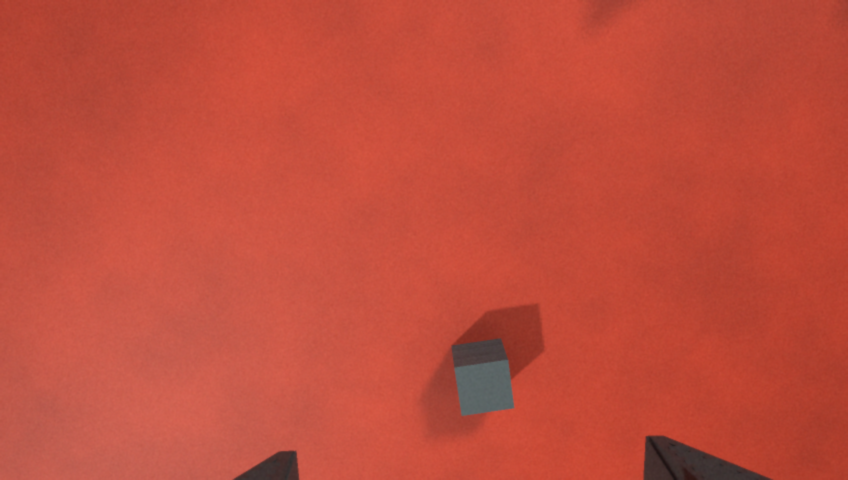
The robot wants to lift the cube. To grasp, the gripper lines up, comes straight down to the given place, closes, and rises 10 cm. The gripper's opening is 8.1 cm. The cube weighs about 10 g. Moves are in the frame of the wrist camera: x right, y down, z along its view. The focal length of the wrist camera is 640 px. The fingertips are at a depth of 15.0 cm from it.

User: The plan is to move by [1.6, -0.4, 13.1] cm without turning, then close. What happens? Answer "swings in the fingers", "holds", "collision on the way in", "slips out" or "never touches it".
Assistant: holds

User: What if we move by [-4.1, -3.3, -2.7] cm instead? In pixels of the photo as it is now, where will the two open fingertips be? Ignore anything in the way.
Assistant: [56, 358] and [476, 341]

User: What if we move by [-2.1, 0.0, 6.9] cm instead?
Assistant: [276, 402] and [512, 392]
